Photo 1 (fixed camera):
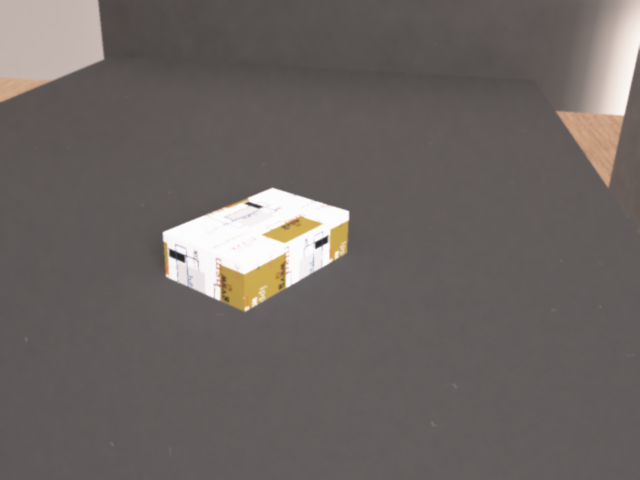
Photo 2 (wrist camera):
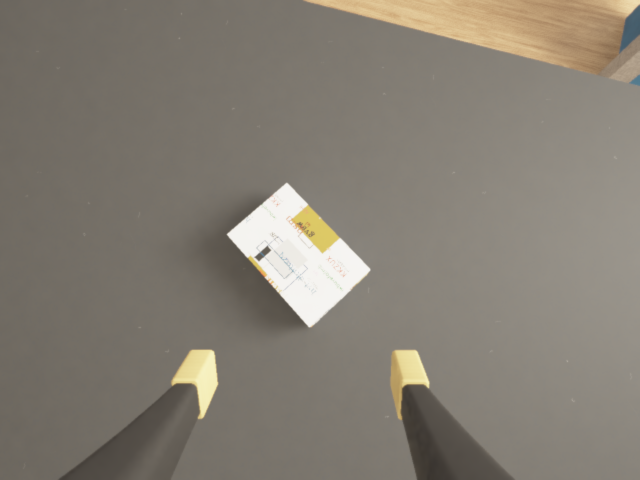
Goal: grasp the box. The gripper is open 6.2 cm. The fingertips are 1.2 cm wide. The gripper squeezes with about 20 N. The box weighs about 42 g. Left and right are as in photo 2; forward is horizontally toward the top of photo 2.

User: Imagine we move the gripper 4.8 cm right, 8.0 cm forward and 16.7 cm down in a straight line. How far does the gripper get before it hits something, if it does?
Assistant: About 16.0 cm
